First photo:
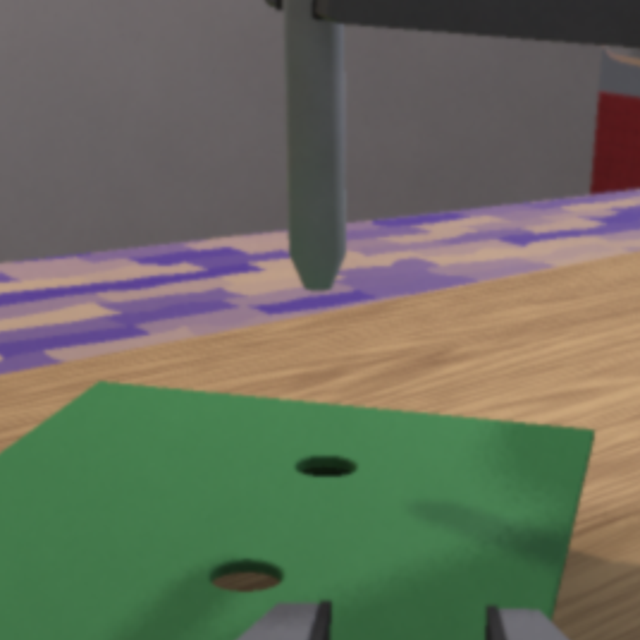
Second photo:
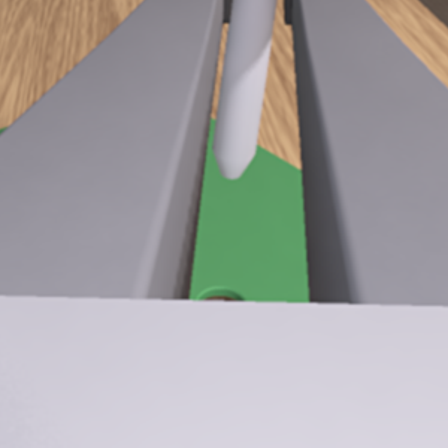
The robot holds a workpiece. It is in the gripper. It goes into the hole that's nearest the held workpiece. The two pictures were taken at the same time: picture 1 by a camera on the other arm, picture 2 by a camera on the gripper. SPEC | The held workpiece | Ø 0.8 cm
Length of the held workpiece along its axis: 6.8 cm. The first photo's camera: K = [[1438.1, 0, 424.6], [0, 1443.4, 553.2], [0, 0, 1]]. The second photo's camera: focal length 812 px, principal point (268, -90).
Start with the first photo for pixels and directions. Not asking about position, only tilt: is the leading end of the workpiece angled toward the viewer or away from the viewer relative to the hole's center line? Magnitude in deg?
toward, 3°
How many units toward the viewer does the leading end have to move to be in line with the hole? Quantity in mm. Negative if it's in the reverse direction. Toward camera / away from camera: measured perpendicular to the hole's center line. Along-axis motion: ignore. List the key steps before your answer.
The first photo: leading end at (318, 288), hole at (325, 465)
The second photo: leading end at (230, 173), hole at (221, 303)
Let g be the gap along the axis, d the offset away from the first photo's camera, and s the offset to the right in the first photo
s ≈ -1.5 mm
In the first photo it looks 24.6 mm out along the axis: 0.94 g + 0.34 d = 24.6
In the second photo it looks 0.0 mm across the axis (right is positive): 0.86 d - 0.52 s = 0.0
Solving: g = 26.5 mm, d = -0.9 mm
Final answer: -0.9
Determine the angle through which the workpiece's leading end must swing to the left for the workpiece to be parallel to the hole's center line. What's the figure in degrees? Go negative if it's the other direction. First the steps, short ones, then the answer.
Leading end at (318, 288)
30 mm back along its center line: (314, 60)
If it were straight, that would be at (320, 61)
The difference has a component of 6.9 px to the left
At about 7.63 px/mm, that's 6.9 / 7.63 = 0.9 mm
Its rear end leans asin(0.9 / 30) = 2° that way, so its leading end points to the right
Final answer: 2
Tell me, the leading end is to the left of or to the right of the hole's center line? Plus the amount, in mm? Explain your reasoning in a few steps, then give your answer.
Leading end at (318, 288), hole at (325, 465)
Gap along the axis ≈ 26.5 mm
Pushed straight in, it lands at (315, 468)
Its miss has a component of 9.9 px to the left
Scale that way ≈ 6.82 px/mm
Offset = 9.9 / 6.82 = 1.5 mm
Final answer: left, 1.5 mm
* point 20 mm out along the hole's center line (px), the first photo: (327, 332)
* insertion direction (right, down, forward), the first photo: [-0.04, 0.92, 0.40]
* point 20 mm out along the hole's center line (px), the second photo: (228, 210)
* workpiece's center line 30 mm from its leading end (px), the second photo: (251, 20)
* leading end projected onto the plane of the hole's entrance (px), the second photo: (221, 297)
